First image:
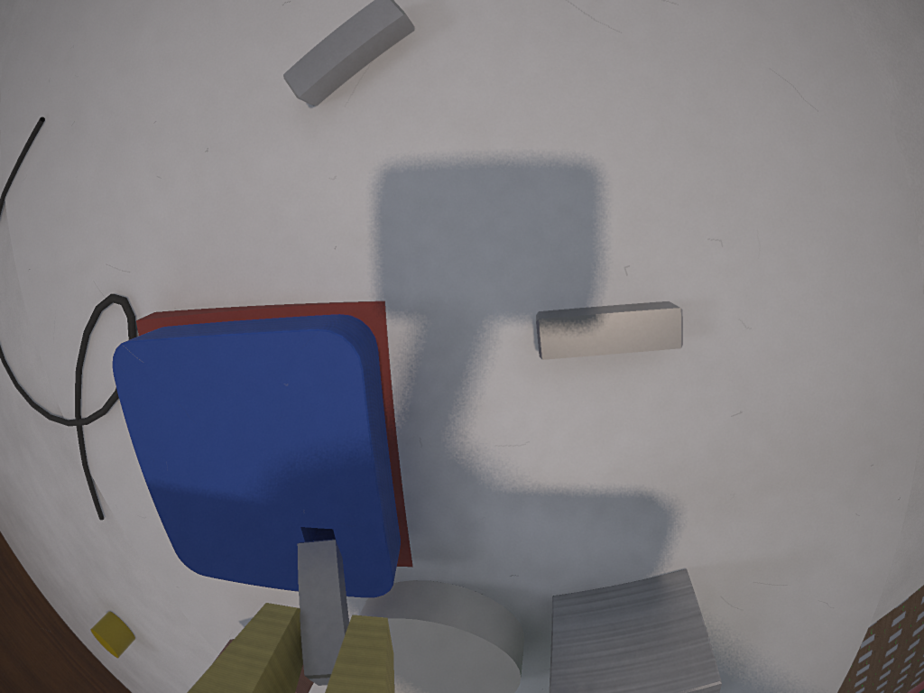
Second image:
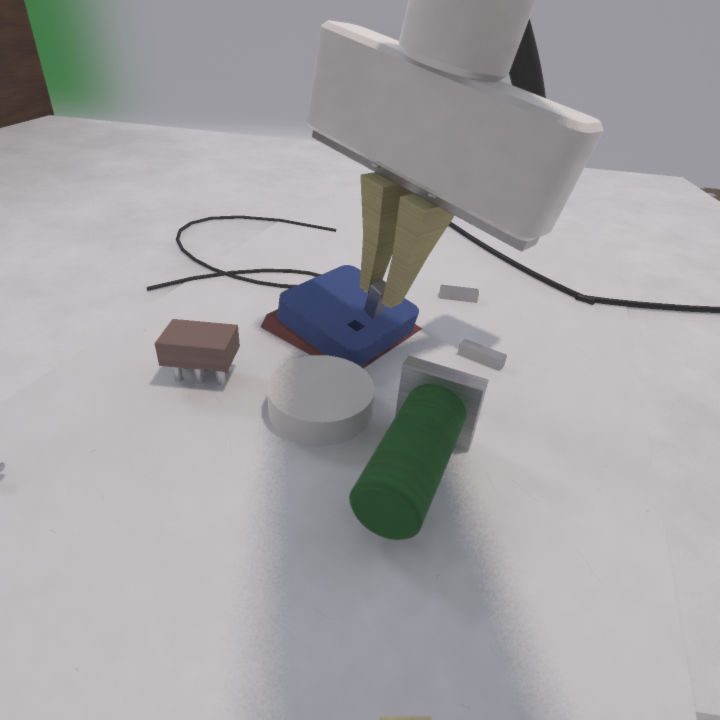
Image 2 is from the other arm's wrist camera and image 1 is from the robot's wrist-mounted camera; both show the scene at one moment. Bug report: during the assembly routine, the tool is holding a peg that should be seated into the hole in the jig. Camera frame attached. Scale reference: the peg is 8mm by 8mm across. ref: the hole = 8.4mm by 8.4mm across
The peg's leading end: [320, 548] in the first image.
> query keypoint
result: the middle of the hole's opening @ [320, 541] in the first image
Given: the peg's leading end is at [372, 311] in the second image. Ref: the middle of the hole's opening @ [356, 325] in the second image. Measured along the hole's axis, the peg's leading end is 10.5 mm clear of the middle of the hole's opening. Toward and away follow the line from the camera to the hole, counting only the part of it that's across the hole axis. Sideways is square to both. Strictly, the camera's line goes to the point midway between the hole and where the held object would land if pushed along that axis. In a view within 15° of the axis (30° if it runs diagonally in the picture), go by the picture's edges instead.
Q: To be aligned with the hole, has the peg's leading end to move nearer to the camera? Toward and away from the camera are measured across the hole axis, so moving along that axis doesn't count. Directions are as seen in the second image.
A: Yes
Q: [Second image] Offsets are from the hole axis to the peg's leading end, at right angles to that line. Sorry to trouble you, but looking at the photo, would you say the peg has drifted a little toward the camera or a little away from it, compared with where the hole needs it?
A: away
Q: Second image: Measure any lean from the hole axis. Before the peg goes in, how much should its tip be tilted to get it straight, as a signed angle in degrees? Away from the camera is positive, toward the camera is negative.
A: -24°
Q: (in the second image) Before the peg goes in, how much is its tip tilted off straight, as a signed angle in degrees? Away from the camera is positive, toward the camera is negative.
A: +24°
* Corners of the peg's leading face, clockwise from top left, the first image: [300, 542], [333, 539], [339, 554], [308, 557]
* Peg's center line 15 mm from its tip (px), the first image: [325, 613]
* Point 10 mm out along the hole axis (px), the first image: [308, 568]
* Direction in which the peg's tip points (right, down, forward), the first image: [-0.24, -0.58, 0.78]
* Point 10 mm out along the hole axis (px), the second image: [359, 312]
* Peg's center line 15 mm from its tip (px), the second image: [376, 298]
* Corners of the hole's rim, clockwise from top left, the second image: [346, 324], [355, 319], [365, 326], [356, 331]
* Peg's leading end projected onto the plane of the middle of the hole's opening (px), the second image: [369, 325]
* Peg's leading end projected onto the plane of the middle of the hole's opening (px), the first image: [332, 519]
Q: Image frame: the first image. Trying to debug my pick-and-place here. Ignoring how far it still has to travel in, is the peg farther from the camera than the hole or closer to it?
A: Closer
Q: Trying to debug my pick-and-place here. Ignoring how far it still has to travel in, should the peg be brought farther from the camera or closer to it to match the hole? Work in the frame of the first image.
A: Farther
